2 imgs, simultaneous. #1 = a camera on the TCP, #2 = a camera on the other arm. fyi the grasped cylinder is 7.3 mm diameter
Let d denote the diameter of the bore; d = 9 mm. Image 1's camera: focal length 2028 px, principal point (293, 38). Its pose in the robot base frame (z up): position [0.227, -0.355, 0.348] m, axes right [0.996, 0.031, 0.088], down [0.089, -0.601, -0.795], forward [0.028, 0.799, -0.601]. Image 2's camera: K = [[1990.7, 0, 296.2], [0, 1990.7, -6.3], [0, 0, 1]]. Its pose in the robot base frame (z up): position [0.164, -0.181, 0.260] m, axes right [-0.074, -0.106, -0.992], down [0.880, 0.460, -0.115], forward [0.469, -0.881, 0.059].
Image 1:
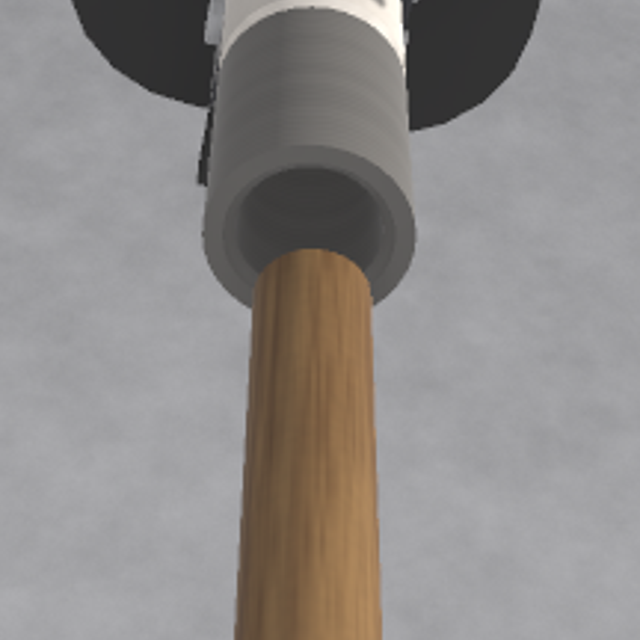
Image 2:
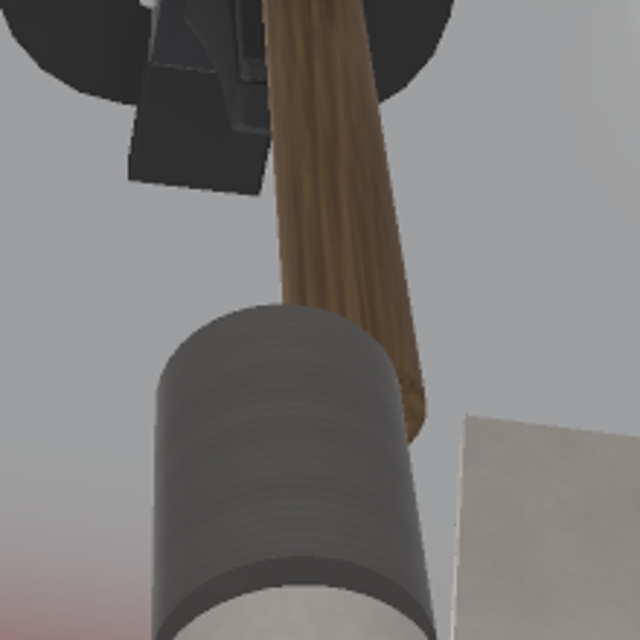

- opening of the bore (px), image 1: (309, 236)
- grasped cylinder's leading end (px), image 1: (312, 298)
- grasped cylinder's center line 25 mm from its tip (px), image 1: (308, 587)
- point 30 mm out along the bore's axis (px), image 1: (302, 587)
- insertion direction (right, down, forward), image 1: [0.02, -0.47, 0.88]
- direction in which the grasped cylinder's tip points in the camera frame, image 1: [0.01, -0.47, 0.88]
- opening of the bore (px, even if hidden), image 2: (278, 402)
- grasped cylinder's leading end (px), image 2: (358, 411)
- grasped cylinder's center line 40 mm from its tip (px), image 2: (316, 42)
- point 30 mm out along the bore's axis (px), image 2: (258, 106)
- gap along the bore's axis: 0 mm
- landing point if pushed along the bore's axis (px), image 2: (358, 413)
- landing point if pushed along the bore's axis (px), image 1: (312, 296)
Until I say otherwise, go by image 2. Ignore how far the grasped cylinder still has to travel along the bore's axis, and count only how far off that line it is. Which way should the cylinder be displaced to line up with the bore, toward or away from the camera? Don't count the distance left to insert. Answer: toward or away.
toward
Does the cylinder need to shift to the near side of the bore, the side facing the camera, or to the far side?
near
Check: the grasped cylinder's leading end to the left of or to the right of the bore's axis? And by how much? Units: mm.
right, 4 mm
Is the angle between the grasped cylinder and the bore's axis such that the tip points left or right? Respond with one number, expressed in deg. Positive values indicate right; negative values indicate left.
0
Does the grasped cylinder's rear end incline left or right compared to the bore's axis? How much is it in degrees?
0°
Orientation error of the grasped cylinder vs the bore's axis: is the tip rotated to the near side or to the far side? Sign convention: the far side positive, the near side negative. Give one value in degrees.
0
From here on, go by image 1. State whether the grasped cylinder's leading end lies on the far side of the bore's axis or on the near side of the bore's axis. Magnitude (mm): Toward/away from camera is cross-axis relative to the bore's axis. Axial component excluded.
far side, 4 mm
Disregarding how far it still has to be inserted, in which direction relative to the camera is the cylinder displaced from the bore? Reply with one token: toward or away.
away
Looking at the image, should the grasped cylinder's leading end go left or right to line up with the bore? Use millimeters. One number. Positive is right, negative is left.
0
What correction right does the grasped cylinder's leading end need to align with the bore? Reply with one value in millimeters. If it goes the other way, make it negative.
0
